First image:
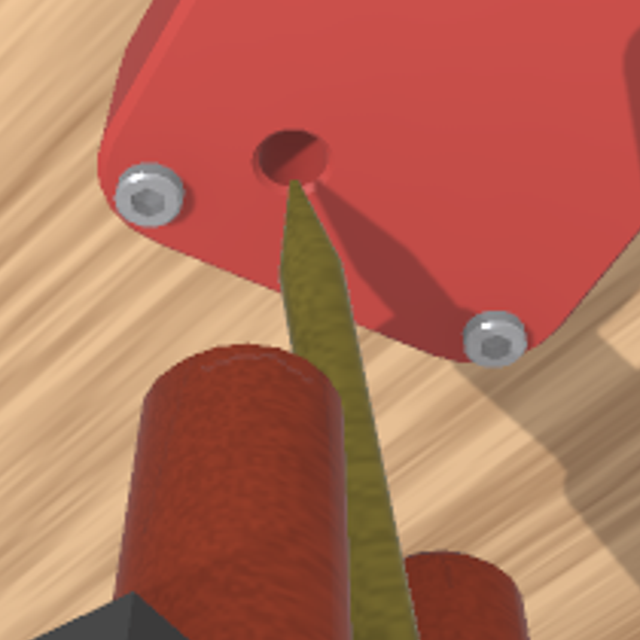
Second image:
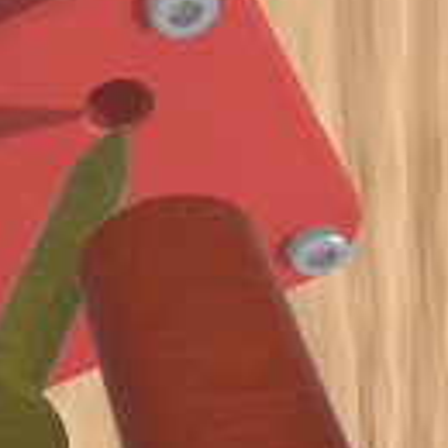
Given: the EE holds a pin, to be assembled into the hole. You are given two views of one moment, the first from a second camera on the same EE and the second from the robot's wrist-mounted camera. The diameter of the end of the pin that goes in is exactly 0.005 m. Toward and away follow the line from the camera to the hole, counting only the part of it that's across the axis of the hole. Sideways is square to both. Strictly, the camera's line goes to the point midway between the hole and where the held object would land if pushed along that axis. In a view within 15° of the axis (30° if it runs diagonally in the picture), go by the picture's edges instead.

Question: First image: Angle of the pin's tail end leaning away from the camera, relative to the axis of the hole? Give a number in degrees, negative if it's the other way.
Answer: +27

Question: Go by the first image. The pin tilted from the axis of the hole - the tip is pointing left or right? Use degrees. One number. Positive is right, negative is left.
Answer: -10

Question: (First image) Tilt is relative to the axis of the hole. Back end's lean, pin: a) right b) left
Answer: a
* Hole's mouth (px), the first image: (293, 163)
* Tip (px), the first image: (293, 181)
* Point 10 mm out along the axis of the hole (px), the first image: (292, 243)
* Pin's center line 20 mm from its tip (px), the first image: (342, 436)
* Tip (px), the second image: (121, 126)
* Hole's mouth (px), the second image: (116, 108)
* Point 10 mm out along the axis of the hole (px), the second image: (146, 191)
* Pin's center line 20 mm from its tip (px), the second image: (54, 276)
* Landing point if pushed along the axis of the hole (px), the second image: (115, 108)
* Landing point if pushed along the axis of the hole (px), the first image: (294, 164)

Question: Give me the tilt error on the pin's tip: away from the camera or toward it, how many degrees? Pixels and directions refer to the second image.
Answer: Away from the camera, 16°

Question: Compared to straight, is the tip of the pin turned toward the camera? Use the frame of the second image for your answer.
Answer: No
